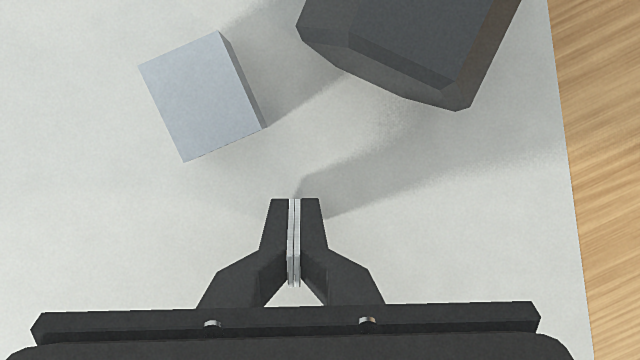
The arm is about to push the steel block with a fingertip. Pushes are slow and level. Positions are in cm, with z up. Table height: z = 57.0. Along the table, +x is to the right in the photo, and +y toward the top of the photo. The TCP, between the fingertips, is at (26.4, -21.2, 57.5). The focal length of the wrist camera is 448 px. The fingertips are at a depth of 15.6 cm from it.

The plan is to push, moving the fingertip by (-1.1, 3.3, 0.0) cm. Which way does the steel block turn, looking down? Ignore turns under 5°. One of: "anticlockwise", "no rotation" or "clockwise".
anticlockwise
